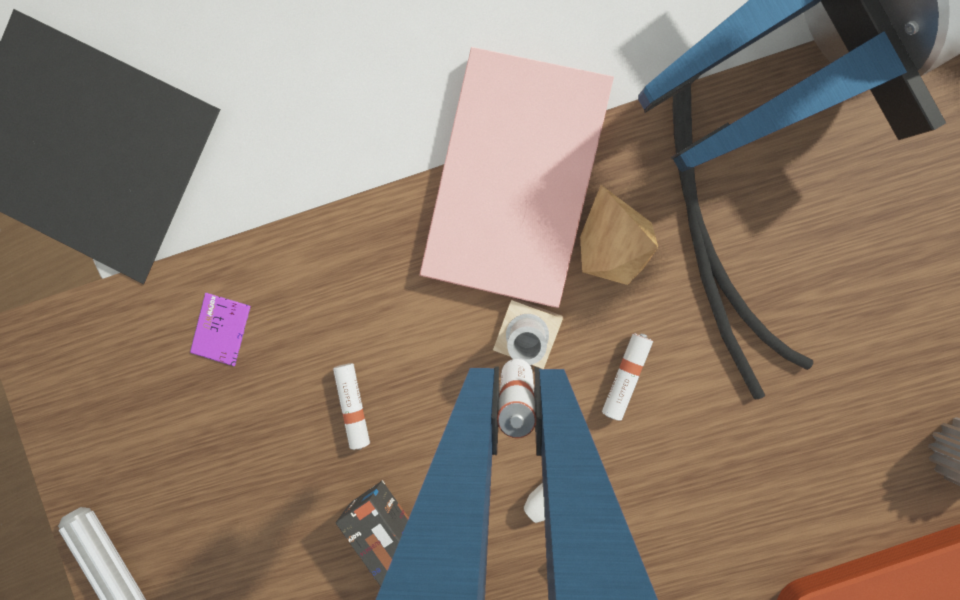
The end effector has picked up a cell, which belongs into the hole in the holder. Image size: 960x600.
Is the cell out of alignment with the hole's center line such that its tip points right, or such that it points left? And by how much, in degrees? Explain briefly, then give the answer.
Tip at x=516, y=373
30 mm back along its center line: x=516, y=402
If it were straight, that would be at x=514, y=399
The difference has a component of 2.4 px right
At about 3.44 px/mm, that's 2.4 / 3.44 = 0.7 mm
Its back end leans asin(0.7 / 30) = 1° that way, so its tip points left
Final answer: Left, 1 degree
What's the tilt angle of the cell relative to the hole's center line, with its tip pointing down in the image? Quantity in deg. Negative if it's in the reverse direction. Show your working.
Tip at x=516, y=373
30 mm back along its center line: x=516, y=402
If it were straight, that would be at x=514, y=399
The difference has a component of 3.6 px down in the image
At about 3.34 px/mm, that's 3.6 / 3.34 = 1.1 mm
Its back end leans asin(1.1 / 30) = 2° that way, so its tip points up in the image
Final answer: -2
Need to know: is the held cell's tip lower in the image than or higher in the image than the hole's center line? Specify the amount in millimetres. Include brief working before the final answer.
Tip at x=516, y=373, hole at x=527, y=345
Gap along the axis ≈ 64.2 mm
Pushed straight in, it lands at x=520, y=339
Its miss has a component of 6.5 px up in the image
Scale that way ≈ 2.12 px/mm
Offset = 6.5 / 2.12 = 3.1 mm
Final answer: Higher, 3.1 mm
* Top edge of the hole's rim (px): x=527, y=332
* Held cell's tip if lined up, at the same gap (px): x=525, y=382
